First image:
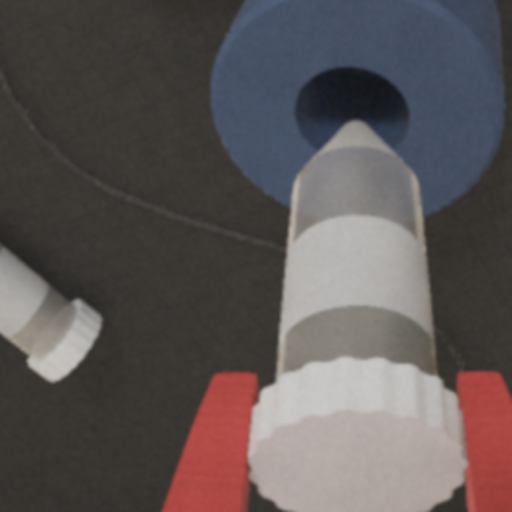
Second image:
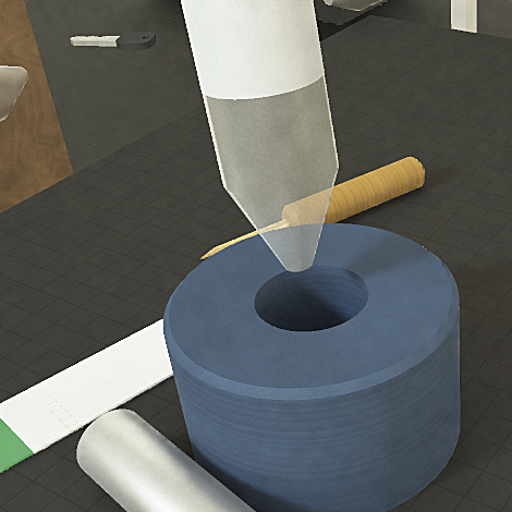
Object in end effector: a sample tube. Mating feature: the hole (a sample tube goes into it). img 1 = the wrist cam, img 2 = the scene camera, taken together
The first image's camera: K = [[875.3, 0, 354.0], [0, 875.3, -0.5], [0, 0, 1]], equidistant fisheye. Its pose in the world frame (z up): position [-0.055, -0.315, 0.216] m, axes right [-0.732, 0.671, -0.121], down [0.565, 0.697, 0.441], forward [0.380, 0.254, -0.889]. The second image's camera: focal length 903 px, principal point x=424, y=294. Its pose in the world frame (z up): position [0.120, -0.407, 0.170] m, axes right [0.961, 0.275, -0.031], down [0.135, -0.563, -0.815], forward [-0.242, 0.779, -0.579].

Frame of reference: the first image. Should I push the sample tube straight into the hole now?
No. Swing the sample tube's tail end 7° left, pivoting on its tip. Move the sample tube 2 mm left and 2 mm away from the camera. Then guide it straight in.

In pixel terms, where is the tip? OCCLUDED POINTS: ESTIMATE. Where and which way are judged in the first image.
x=356, y=132

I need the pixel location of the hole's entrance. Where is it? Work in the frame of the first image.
x=351, y=116

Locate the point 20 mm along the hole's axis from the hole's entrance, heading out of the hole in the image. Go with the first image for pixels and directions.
x=340, y=166

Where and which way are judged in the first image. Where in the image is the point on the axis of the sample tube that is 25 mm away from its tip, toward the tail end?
x=356, y=201

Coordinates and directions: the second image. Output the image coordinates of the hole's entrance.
x=311, y=296

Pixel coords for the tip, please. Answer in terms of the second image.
x=298, y=265

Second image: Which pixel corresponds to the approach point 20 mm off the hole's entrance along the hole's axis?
x=302, y=226

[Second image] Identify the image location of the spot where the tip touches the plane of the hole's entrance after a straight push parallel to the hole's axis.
x=302, y=294

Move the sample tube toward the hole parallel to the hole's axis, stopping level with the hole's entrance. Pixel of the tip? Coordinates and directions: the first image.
x=360, y=112
